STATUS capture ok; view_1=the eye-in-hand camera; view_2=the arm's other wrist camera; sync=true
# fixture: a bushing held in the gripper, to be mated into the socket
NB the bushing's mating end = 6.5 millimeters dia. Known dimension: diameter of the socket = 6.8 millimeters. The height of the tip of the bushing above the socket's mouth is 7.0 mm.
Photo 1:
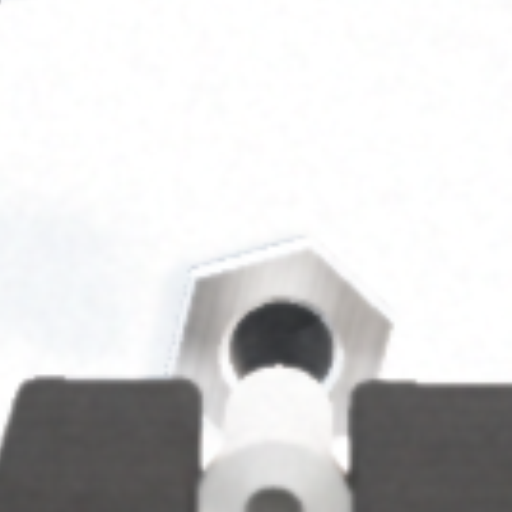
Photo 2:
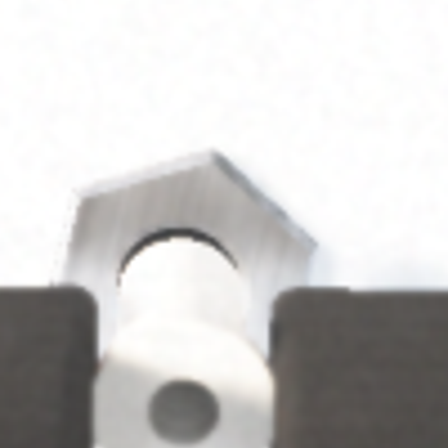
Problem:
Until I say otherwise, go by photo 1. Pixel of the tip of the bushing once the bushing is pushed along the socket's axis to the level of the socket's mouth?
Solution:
(279, 381)
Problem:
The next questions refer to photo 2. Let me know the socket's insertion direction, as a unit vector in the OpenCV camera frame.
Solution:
[0.02, -0.35, 0.94]
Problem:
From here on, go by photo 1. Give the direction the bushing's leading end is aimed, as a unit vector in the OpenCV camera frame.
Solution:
[0.04, -0.35, 0.94]
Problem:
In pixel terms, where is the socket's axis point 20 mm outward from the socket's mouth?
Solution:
(278, 461)
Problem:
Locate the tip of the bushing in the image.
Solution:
(278, 417)
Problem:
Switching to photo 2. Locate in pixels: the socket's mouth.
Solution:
(178, 290)
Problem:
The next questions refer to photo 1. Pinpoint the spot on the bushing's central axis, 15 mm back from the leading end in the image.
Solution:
(274, 503)
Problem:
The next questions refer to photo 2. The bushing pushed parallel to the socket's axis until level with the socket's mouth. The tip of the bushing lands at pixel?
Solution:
(180, 258)
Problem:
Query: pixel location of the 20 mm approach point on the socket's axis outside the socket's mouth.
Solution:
(178, 419)
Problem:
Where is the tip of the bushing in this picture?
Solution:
(180, 299)
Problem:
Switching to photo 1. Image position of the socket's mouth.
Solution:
(281, 354)
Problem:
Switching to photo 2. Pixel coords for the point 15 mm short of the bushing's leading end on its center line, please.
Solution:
(183, 399)
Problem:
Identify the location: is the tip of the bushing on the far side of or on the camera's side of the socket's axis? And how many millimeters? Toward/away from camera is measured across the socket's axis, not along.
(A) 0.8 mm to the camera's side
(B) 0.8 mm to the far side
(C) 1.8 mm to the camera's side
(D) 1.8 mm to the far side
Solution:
C
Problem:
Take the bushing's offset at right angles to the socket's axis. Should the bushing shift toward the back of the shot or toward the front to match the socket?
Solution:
Toward the back
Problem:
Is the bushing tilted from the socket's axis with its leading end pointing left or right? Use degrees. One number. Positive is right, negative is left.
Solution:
0
